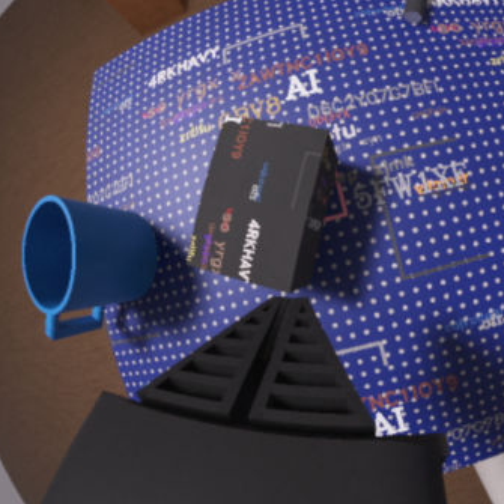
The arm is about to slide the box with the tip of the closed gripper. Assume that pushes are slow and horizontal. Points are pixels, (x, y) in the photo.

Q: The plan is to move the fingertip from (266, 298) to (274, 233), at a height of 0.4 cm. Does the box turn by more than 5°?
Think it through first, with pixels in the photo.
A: In the photo, it goes mostly up.
The center of mass is at (268, 205). Projected to the push's height, it's at (279, 211).
The push's line passes through the center of mass.
Pushing up, through the center of mass, slides it with almost no turn.
Answer: No
